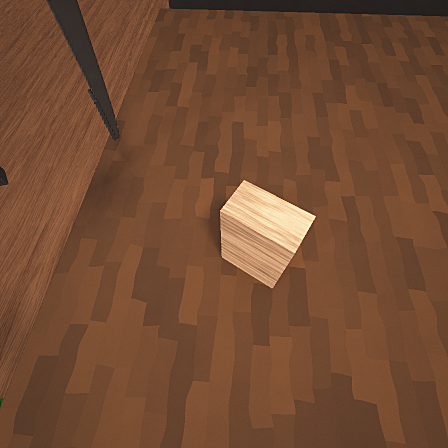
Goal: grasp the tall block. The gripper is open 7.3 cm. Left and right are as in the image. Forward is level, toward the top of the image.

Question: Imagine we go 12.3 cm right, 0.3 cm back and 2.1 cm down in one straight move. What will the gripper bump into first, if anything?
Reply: Nothing
